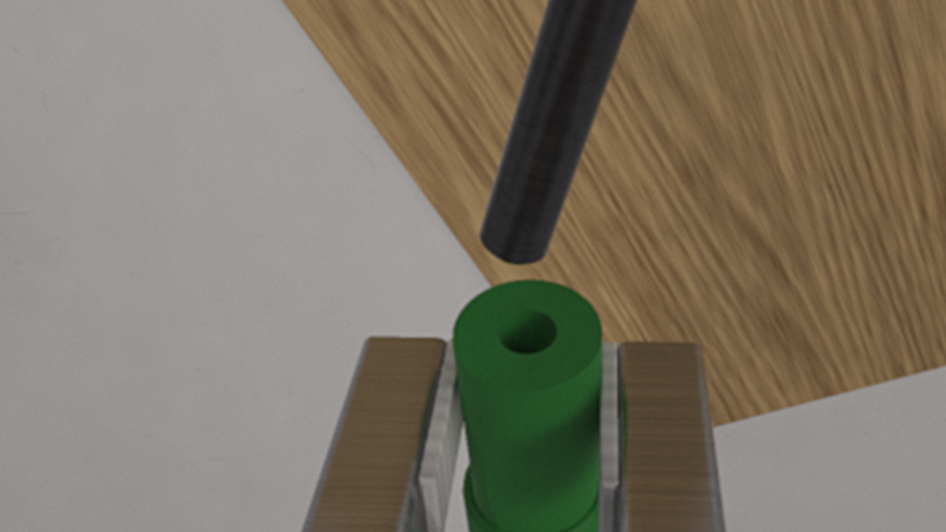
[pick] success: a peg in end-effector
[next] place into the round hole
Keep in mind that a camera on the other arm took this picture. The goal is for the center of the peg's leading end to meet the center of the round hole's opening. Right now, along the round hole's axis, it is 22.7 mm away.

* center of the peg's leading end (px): (511, 247)
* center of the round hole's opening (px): (527, 331)
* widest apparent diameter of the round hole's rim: 60 px
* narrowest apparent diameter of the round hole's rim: 44 px
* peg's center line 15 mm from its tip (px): (555, 111)
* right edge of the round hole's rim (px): (557, 329)
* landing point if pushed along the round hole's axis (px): (521, 399)
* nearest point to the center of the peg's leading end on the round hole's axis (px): (519, 180)
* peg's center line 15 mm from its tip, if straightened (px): (502, 113)

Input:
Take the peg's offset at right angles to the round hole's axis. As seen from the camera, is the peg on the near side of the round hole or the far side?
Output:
near

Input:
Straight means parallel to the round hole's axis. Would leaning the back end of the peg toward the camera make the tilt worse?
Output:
No
